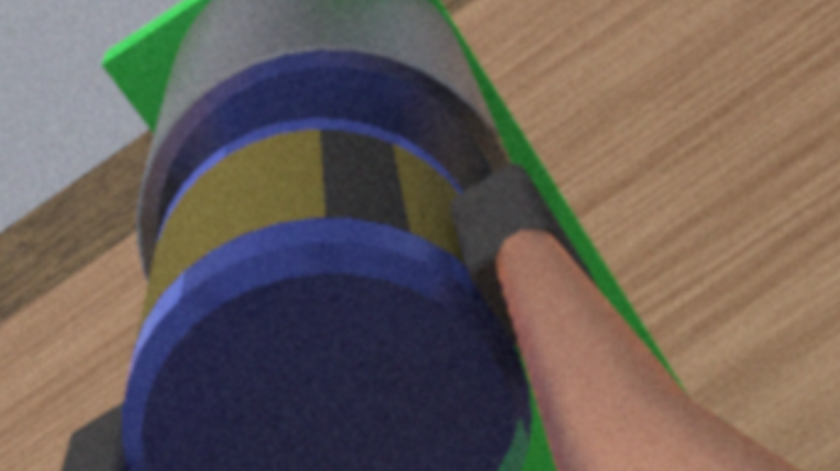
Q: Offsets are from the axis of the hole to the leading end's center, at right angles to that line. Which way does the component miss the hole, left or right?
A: left
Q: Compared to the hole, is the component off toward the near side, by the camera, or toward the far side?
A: Toward the far side, 1 mm.
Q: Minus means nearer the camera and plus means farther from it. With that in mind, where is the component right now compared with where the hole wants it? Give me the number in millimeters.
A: +1 mm
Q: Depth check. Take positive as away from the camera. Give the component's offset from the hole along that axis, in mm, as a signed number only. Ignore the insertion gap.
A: +1
